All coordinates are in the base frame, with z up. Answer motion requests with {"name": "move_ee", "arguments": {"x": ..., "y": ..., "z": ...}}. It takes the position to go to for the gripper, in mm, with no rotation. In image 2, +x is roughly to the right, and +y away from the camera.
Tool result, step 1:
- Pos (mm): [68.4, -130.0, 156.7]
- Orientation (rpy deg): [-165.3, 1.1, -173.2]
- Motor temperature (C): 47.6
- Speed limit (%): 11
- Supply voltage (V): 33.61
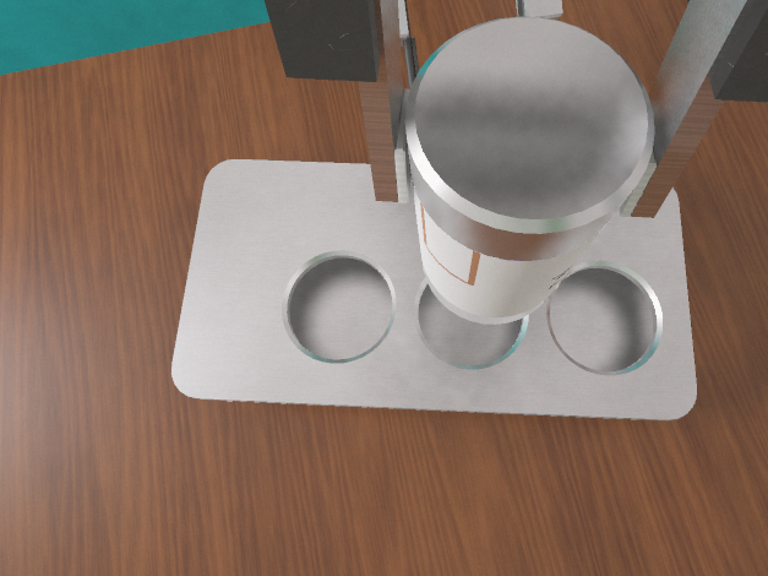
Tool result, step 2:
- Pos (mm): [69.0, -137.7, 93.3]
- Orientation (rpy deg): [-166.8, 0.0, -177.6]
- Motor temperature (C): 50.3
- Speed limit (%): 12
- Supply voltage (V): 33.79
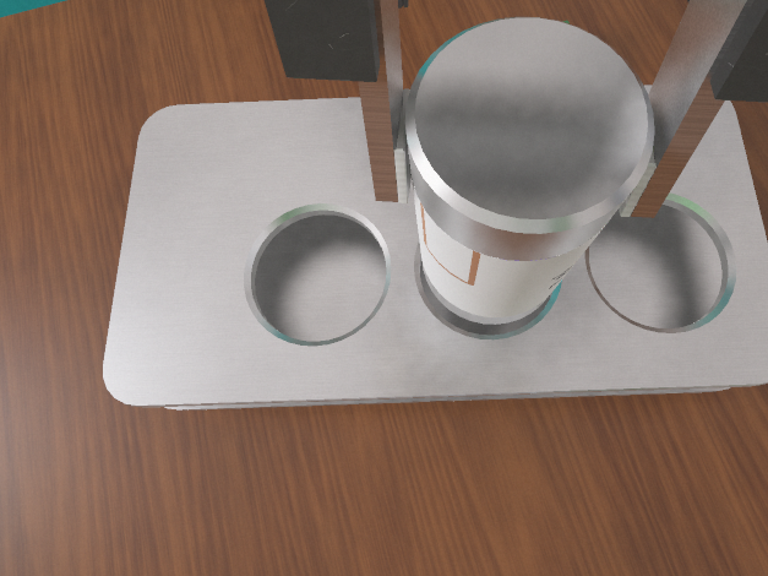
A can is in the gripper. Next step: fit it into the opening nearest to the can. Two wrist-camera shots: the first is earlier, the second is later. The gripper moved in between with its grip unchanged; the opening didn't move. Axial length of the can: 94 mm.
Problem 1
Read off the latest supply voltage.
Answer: 33.79 V

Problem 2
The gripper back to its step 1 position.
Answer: {"name": "move_ee", "arguments": {"x": 68.4, "y": -130.0, "z": 156.7}}

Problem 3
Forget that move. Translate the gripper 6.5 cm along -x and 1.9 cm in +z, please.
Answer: {"name": "move_ee", "arguments": {"x": 4.0, "y": -137.7, "z": 112.3}}
